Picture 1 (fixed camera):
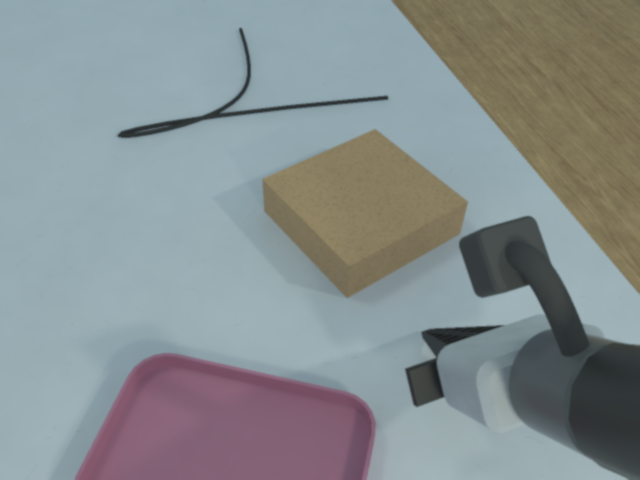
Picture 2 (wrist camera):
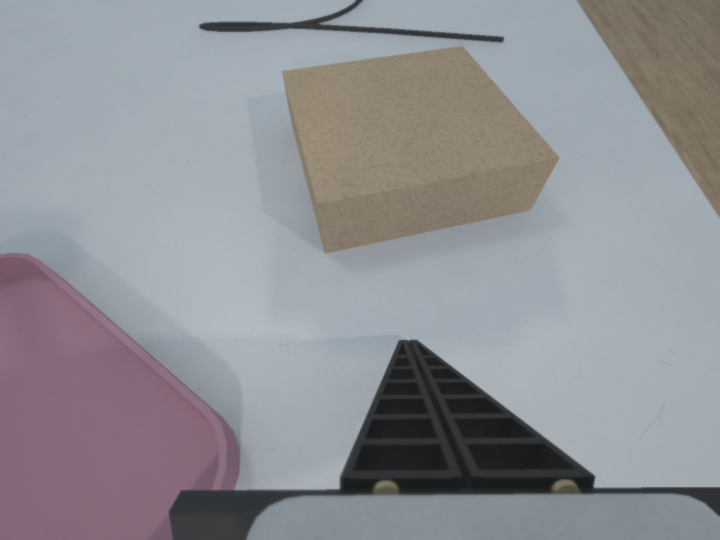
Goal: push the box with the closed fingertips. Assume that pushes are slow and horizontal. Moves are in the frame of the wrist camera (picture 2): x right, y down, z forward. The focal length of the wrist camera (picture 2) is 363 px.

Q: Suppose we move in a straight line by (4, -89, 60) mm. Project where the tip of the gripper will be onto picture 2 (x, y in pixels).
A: (401, 184)

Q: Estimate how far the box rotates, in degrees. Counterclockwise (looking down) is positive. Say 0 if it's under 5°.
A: 0

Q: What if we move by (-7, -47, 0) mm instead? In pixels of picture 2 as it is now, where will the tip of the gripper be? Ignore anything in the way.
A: (393, 244)
